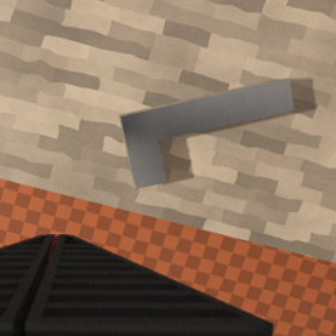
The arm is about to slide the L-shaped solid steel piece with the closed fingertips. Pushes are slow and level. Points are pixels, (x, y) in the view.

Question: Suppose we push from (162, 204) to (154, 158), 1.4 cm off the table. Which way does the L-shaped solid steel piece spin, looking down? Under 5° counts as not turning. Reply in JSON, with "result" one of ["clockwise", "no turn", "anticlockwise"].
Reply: {"result": "clockwise"}
